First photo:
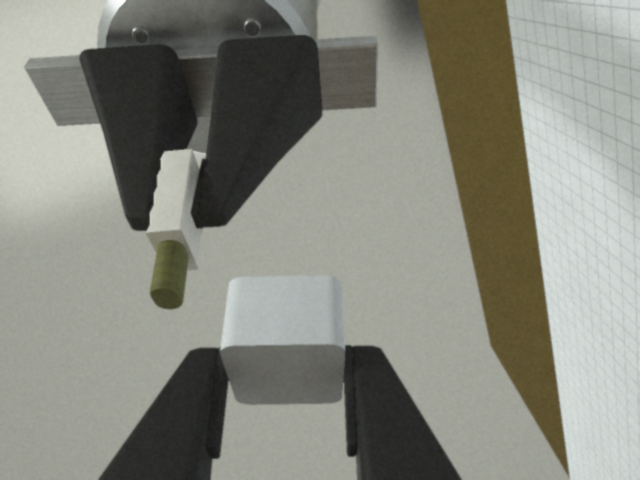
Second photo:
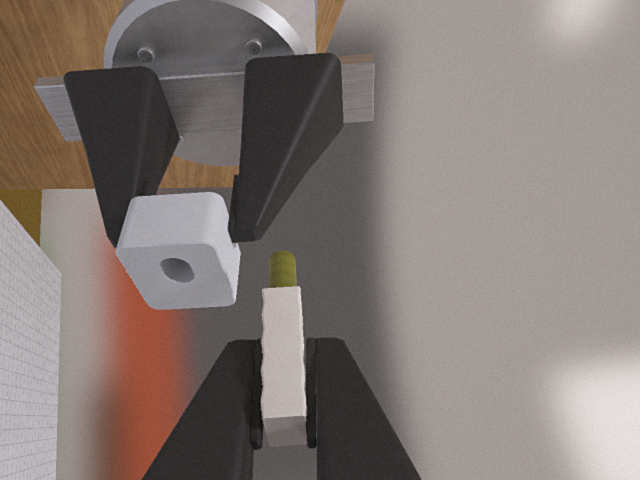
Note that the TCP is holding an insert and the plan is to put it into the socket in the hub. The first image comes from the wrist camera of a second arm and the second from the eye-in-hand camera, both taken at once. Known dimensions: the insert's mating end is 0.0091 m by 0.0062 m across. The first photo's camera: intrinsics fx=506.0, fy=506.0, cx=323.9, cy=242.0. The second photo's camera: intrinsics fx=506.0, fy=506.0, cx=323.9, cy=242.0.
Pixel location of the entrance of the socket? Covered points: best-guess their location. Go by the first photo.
(285, 302)

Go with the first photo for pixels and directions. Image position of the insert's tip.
(166, 299)

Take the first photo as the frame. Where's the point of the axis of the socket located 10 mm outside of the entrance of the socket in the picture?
(286, 266)

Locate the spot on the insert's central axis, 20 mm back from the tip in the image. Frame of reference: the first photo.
(176, 229)

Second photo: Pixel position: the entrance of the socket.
(177, 270)

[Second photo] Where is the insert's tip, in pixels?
(282, 262)

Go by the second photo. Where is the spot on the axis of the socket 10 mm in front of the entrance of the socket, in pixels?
(170, 306)

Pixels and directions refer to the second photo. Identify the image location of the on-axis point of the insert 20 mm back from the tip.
(284, 335)

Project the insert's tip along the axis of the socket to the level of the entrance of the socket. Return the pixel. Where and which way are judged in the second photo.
(282, 261)

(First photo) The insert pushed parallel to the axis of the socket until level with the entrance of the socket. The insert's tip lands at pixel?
(166, 300)

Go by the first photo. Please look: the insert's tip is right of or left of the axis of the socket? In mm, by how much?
26 mm left

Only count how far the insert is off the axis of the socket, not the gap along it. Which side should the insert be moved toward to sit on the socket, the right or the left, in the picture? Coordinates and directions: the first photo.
right

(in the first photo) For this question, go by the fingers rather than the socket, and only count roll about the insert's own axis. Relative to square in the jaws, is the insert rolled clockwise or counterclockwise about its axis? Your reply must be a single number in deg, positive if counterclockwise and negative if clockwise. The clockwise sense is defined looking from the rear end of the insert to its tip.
0

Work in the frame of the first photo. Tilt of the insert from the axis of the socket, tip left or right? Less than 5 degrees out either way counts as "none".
none

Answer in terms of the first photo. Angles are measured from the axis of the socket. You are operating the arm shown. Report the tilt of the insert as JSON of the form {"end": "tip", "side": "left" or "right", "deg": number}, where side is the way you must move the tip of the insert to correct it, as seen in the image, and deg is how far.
{"end": "tip", "side": "left", "deg": 3}

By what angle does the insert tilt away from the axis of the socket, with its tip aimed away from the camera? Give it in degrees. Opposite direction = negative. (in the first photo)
1

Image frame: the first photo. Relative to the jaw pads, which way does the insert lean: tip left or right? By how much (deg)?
3 degrees right

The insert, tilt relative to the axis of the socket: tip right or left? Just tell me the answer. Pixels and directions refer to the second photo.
Left

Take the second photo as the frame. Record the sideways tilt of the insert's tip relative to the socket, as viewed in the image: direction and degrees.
Left, 2°
